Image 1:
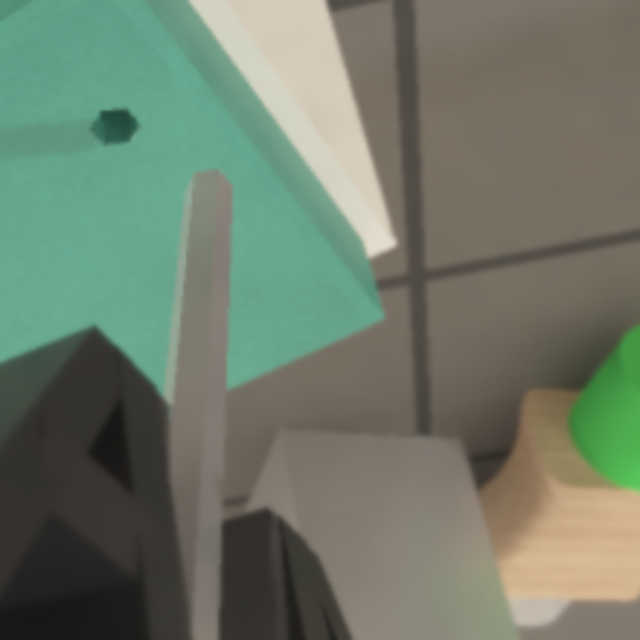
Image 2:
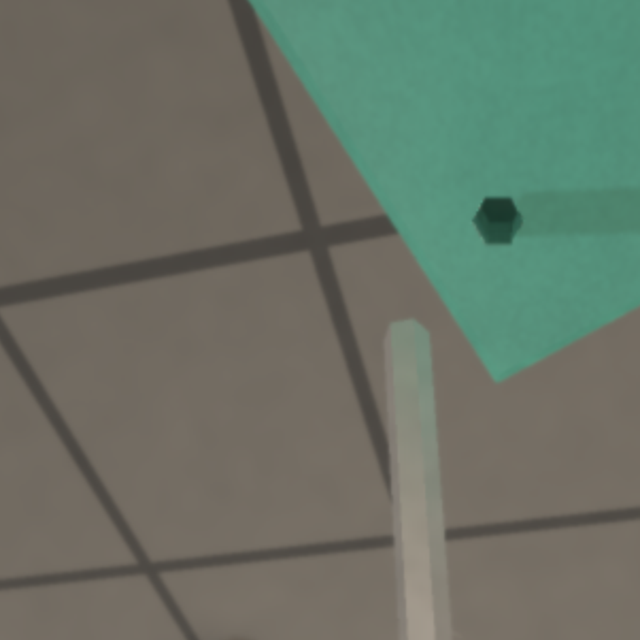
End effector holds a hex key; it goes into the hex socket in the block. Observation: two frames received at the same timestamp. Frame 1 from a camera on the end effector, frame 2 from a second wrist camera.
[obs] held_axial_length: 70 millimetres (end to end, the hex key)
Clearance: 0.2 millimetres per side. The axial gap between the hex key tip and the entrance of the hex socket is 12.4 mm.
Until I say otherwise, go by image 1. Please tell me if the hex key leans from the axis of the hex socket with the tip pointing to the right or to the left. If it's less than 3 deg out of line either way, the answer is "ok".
Right
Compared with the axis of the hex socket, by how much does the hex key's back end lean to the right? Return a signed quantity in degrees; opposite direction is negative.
-7
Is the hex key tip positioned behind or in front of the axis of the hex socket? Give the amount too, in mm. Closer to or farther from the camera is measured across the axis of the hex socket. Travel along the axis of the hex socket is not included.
In front, 2.9 mm
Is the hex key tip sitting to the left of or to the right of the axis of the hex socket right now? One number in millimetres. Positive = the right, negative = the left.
7.1
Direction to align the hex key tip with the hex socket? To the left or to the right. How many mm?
Left, 7.1 mm
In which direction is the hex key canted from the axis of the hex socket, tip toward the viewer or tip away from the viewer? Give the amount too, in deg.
Away, 17 deg
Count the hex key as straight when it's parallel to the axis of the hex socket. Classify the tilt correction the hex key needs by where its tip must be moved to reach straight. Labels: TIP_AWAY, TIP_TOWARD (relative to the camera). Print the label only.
TIP_TOWARD
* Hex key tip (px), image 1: (209, 188)
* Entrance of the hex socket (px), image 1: (115, 127)
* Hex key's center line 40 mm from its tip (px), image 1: (185, 523)
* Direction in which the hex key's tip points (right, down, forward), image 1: [0.07, -0.56, 0.82]
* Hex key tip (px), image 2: (406, 334)
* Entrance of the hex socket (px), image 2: (497, 221)
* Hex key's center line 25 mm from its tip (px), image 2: (423, 601)
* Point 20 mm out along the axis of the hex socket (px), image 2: (482, 344)
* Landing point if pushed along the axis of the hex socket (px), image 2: (422, 262)
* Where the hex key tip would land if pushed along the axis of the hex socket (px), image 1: (193, 90)
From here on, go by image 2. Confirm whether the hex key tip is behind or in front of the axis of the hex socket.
Behind
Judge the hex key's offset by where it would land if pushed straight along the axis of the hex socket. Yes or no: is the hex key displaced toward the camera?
No
